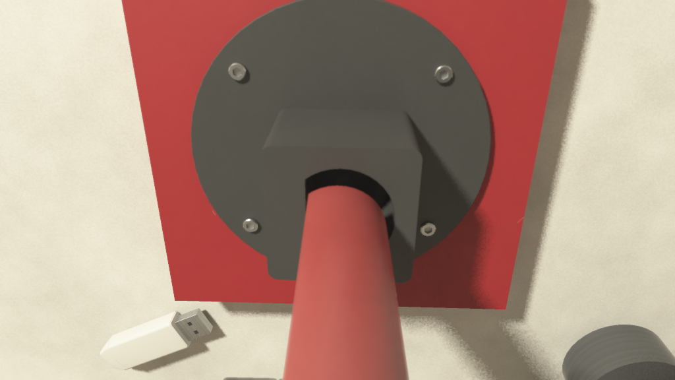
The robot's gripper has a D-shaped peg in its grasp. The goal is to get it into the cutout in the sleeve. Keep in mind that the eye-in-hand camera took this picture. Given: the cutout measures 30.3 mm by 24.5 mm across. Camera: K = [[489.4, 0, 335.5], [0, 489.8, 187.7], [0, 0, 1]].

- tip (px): x=337, y=229
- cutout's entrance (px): x=340, y=219
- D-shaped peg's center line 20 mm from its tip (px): x=336, y=273
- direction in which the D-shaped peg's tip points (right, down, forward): [0.01, -0.45, 0.89]
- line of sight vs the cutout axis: 30 deg
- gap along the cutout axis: 0.0014 m
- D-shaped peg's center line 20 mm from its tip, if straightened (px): x=334, y=272
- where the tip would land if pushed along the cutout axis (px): x=337, y=226
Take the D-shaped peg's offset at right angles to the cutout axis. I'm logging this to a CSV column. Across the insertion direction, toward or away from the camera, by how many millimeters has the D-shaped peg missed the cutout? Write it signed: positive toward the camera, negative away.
-2.4
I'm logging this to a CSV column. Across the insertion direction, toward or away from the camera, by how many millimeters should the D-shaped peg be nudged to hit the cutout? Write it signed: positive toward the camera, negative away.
2.4
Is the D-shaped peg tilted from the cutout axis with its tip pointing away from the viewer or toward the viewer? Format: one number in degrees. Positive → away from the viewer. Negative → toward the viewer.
-1
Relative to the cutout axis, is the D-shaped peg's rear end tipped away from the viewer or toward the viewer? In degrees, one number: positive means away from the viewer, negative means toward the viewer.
1
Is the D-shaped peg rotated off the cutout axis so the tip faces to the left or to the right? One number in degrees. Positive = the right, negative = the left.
-1
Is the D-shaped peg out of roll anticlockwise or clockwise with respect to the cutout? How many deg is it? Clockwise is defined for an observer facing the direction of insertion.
1 deg anticlockwise
